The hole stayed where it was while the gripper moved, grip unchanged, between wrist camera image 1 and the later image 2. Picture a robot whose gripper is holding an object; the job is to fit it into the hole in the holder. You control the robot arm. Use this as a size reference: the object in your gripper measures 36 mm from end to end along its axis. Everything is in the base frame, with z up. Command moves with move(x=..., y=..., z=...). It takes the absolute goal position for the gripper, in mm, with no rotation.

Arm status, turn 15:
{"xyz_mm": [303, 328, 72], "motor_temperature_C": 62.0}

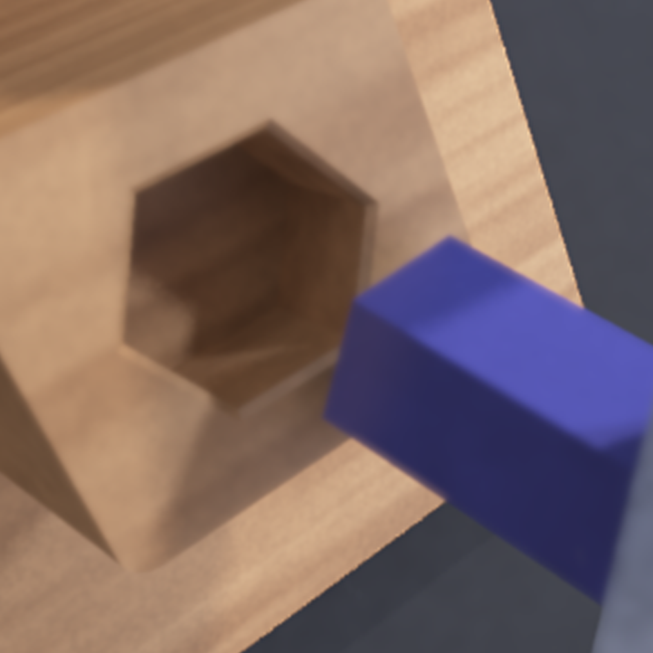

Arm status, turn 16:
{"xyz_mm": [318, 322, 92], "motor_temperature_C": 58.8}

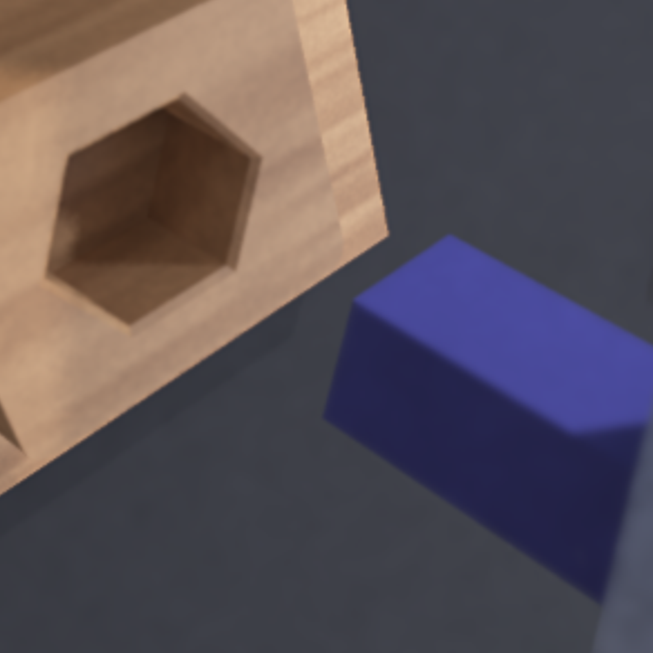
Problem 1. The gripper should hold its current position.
move(x=318, y=322, z=92)

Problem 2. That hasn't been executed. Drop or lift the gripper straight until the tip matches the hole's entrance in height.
move(x=318, y=322, z=69)
